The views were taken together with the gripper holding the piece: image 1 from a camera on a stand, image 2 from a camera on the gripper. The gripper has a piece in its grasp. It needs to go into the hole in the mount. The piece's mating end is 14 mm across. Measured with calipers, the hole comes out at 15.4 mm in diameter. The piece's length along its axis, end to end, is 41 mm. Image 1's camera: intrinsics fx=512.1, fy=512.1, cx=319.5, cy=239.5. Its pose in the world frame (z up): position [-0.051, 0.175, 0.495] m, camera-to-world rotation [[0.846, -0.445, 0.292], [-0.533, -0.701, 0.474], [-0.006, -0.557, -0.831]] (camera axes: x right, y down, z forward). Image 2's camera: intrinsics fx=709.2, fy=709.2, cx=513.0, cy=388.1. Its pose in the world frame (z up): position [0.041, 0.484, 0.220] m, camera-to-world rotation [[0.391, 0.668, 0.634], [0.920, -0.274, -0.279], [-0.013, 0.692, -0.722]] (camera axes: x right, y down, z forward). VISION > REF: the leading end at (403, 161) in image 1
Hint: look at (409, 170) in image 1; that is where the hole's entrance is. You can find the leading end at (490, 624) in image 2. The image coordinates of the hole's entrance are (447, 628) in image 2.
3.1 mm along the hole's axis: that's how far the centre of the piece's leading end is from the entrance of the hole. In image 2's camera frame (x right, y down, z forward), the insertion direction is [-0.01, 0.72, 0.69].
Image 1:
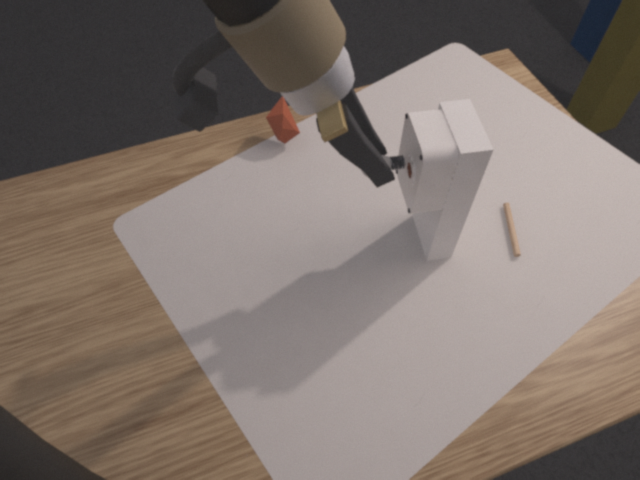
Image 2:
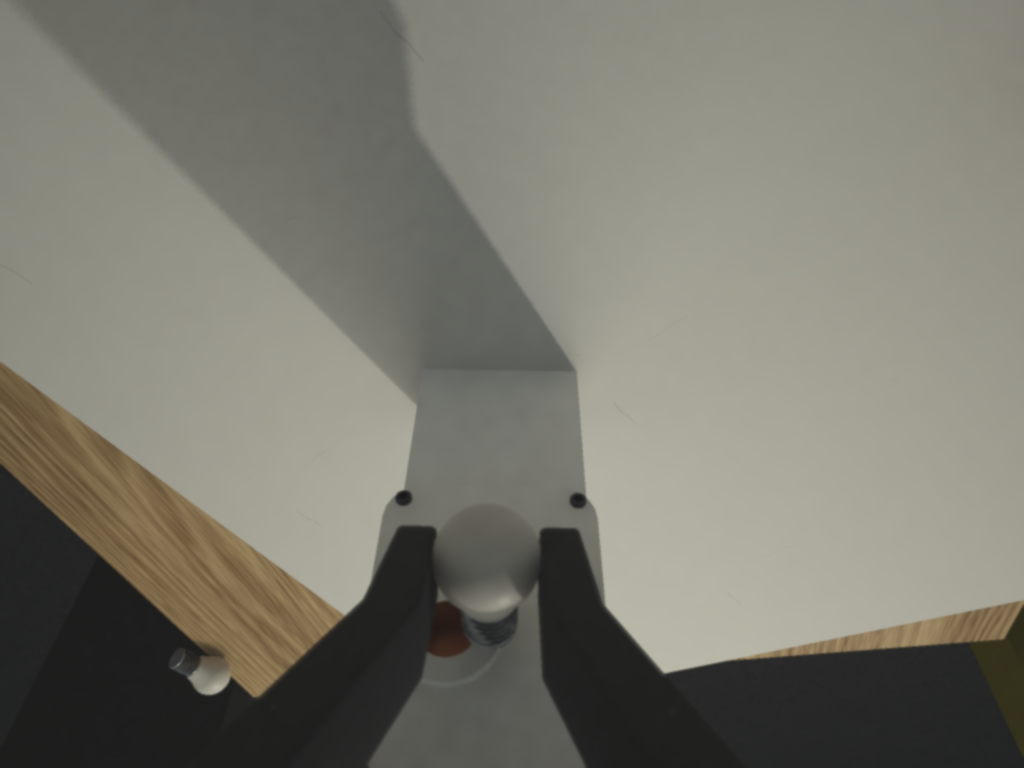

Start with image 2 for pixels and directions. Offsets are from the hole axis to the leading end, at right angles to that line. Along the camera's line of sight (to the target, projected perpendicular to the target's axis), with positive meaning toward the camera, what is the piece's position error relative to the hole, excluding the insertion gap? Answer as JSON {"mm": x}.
{"mm": 1.8}

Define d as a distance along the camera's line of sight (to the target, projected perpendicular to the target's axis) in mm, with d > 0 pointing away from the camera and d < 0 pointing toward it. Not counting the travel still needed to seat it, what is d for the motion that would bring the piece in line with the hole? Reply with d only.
1.8
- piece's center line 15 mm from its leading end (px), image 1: (388, 163)
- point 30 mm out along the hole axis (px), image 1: (378, 174)
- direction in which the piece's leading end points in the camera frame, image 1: [0.99, -0.14, 0.08]
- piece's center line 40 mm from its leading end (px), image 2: (485, 529)
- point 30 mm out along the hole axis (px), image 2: (439, 562)
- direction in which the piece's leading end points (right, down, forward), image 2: [0.00, 0.72, 0.69]
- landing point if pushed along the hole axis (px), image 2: (490, 630)
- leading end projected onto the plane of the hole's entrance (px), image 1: (406, 161)

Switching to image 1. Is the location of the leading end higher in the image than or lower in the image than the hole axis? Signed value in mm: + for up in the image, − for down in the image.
+8.5
